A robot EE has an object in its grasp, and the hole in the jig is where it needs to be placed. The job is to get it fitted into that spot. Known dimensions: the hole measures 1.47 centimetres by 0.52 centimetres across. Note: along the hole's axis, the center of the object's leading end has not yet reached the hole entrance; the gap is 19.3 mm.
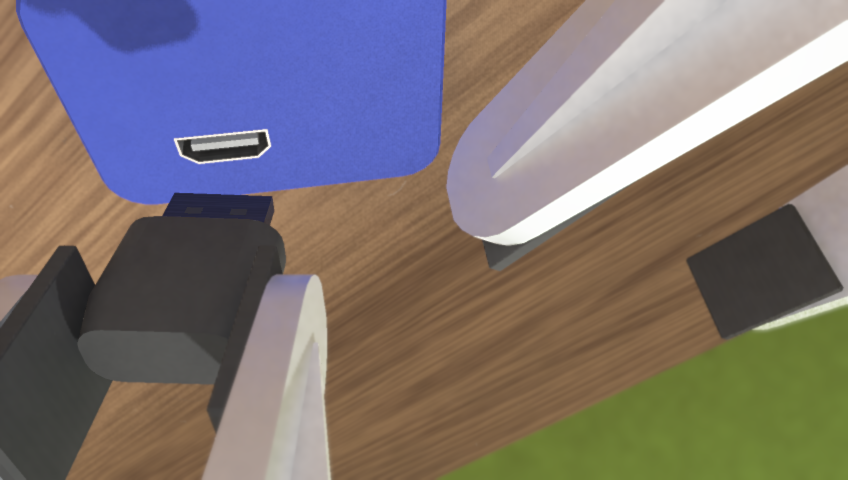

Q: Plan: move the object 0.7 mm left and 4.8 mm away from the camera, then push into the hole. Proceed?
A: No. Tilt the object's tail end 12.1° right and 5.6° away from the camera, pivoting on its tip. Roll it 2.7° counterclockwise, as seen from its tail end. Then make that move, and slide it straight in.
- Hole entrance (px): (225, 147)
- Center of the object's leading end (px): (226, 205)
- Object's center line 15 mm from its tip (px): (197, 276)
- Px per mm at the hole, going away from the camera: 4.5
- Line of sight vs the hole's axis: 39.3°
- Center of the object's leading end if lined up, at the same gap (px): (220, 228)
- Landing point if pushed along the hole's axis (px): (230, 125)
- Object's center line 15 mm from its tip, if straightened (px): (222, 286)
